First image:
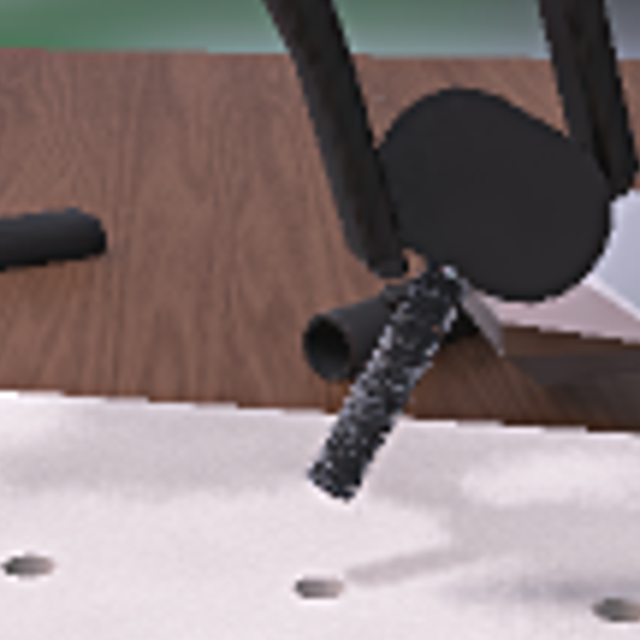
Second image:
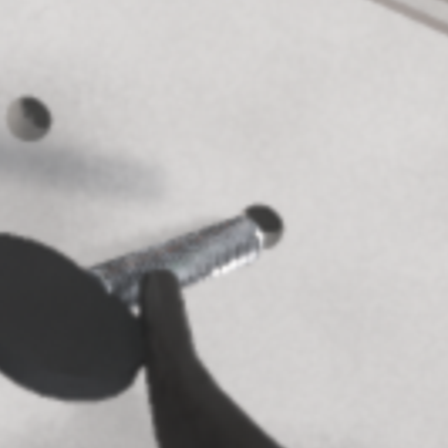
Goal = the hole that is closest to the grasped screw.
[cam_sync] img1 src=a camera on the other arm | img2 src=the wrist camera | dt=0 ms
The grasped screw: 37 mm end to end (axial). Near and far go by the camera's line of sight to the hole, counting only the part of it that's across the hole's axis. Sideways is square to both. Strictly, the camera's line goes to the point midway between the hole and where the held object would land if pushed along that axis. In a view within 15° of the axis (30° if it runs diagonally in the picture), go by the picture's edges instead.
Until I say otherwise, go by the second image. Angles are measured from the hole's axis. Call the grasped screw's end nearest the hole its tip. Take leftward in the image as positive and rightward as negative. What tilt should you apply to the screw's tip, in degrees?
26°
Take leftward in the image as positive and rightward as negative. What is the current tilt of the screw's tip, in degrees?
-26°
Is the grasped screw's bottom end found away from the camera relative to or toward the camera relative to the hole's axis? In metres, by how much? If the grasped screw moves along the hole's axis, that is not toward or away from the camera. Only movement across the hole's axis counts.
0.002 m toward
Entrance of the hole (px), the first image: (320, 588)
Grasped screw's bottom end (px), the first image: (327, 488)
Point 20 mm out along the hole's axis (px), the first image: (324, 379)
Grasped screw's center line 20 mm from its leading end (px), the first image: (438, 291)
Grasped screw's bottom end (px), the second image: (244, 239)
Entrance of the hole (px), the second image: (259, 227)
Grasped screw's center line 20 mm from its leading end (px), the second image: (109, 289)
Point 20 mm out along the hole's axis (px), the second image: (225, 295)
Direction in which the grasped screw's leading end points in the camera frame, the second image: [0.71, -0.17, 0.69]
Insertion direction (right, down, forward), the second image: [0.30, -0.26, 0.92]
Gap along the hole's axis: 0.011 m
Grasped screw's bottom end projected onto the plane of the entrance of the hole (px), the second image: (261, 206)
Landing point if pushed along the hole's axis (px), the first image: (325, 598)
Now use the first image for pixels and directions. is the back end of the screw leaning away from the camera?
yes
